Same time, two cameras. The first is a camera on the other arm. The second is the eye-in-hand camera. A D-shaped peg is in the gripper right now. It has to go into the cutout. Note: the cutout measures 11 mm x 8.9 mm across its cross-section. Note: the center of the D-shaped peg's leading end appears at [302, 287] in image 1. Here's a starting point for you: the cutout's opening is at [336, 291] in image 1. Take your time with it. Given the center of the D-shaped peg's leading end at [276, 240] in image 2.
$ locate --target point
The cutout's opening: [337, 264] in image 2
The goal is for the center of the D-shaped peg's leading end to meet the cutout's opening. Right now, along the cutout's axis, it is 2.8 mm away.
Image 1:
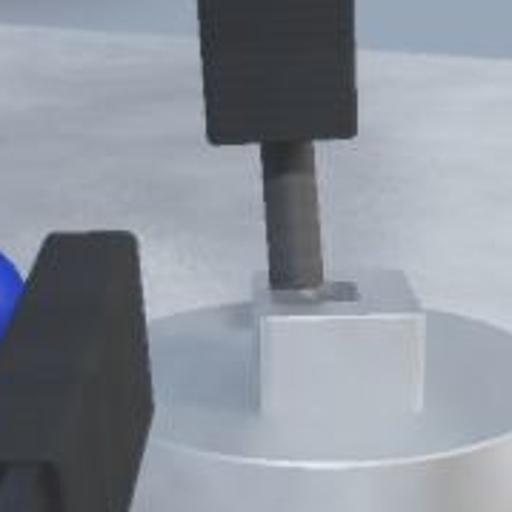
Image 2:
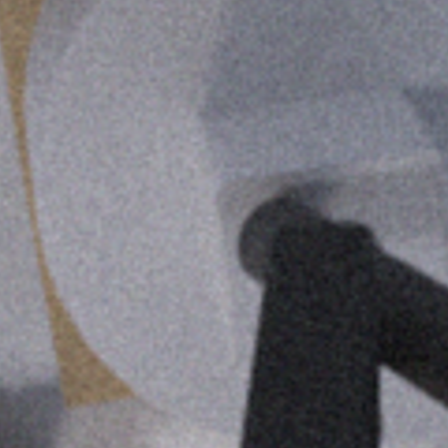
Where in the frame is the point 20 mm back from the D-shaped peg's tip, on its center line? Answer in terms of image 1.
[292, 156]
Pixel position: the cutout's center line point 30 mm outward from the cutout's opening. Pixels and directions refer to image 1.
[338, 101]
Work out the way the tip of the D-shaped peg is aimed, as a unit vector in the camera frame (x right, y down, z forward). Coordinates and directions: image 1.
[0.08, 0.99, -0.15]
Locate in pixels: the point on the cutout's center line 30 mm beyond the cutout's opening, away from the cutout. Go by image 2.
[403, 418]
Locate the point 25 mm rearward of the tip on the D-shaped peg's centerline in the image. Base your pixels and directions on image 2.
[416, 327]
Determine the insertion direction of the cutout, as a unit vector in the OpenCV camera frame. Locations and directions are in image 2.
[-0.20, -0.42, 0.88]
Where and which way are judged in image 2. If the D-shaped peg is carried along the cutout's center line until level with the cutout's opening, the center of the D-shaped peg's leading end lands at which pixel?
[271, 227]
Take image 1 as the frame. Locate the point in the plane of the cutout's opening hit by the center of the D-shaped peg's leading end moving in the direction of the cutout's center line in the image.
[301, 305]
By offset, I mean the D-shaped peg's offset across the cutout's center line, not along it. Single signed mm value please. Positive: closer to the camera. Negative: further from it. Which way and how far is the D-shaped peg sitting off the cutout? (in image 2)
7.2
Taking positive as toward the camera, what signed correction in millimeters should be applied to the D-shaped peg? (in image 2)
-7.2 mm
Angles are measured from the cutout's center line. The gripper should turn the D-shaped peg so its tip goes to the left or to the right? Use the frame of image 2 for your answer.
So the tip goes to the right.
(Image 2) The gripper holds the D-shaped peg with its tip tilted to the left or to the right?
The tip is tilted to the left.
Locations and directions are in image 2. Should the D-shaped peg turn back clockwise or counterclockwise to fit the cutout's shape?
clockwise
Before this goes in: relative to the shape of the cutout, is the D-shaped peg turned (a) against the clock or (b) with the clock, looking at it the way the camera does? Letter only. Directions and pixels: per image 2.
a
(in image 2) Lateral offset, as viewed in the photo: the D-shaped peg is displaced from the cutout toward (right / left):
Left
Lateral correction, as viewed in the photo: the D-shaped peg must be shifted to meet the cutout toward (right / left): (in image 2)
Right
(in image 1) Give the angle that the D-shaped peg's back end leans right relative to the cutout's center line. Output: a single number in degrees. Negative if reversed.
-5
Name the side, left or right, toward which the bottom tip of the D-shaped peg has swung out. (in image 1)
right
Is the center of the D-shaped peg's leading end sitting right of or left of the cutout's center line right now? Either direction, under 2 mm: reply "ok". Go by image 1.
Left
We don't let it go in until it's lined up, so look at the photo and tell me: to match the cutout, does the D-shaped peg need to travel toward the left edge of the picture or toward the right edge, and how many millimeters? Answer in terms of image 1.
Toward the right edge, 5.2 mm
